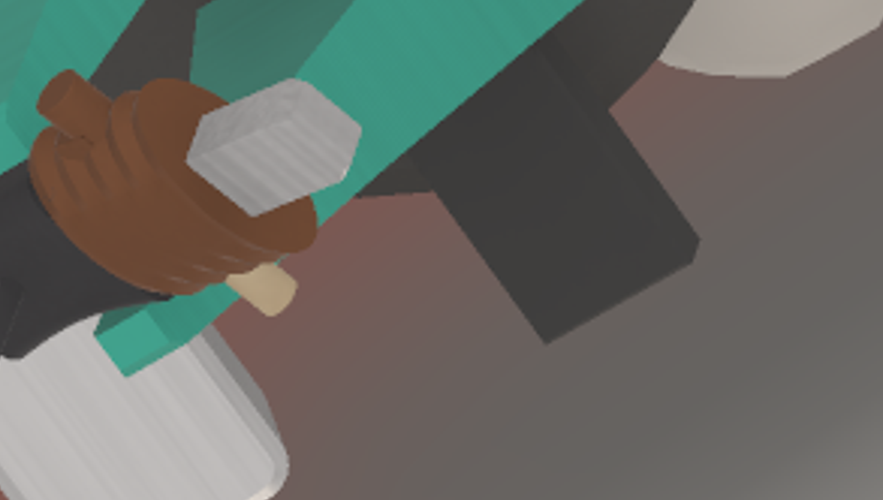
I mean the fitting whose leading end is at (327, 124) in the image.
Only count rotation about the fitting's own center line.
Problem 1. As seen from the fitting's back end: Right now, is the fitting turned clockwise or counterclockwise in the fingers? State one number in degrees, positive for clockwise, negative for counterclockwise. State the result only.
19
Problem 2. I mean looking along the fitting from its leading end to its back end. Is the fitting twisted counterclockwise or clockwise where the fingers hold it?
counterclockwise
